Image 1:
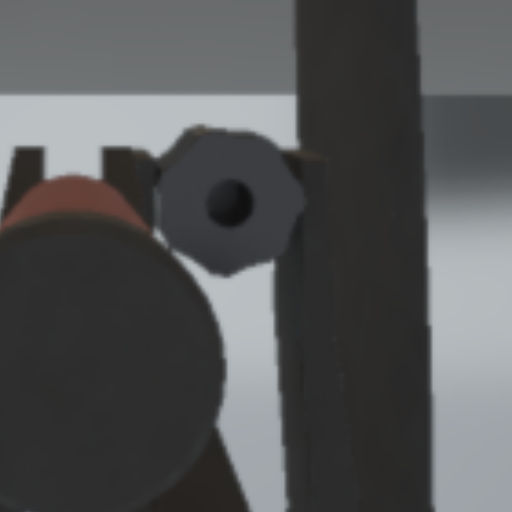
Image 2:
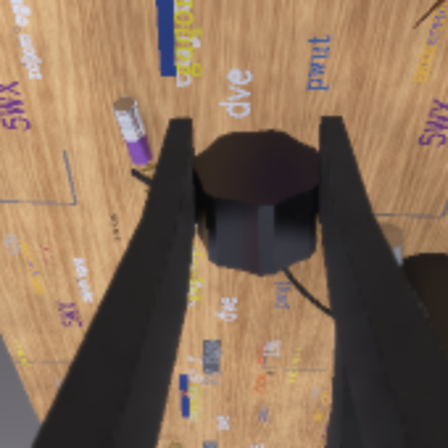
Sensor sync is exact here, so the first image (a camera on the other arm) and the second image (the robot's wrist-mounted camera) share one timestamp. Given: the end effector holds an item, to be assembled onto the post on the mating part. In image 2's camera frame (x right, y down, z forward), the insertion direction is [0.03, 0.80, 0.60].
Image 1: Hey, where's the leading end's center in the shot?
[230, 203]
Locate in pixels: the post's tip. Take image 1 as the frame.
[73, 197]
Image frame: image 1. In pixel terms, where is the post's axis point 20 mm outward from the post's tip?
[73, 191]
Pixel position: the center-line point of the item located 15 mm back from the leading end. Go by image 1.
[215, 192]
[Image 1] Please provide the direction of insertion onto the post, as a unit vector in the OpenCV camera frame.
[0.00, 0.04, -1.00]
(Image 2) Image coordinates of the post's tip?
[385, 235]
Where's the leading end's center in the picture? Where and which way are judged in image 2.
[258, 233]
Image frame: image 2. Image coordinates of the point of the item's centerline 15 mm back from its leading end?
[257, 174]
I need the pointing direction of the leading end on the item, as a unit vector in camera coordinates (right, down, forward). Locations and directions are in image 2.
[0.01, 0.84, 0.54]
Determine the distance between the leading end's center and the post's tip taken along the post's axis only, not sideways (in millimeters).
2.9 mm
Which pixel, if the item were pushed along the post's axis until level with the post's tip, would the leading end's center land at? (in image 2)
[259, 243]
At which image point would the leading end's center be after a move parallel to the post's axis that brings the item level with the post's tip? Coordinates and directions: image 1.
[232, 204]
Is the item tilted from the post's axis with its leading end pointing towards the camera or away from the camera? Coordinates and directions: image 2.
Towards
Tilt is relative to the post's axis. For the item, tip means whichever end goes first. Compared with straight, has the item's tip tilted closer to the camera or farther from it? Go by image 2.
Closer to the camera.
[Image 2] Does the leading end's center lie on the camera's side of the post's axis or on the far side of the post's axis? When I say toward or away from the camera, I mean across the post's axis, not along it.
Camera's side
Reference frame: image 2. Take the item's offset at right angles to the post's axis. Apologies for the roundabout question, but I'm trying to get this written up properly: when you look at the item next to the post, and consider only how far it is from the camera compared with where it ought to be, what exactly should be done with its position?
Move it farther from the camera
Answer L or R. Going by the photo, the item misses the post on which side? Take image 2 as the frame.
L
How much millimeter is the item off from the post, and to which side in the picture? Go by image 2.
26.2 mm to the left
